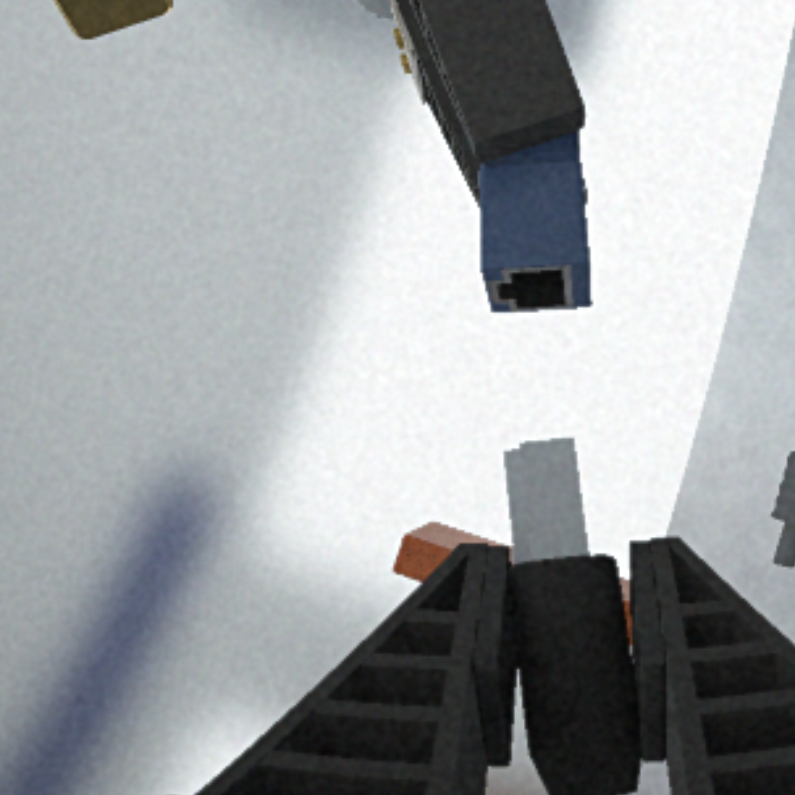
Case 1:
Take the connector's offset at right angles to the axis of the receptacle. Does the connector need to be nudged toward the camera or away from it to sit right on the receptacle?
Away from it

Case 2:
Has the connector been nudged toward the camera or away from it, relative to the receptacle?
Toward it

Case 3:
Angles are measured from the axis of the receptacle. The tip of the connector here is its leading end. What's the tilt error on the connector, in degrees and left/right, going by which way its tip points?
3° left
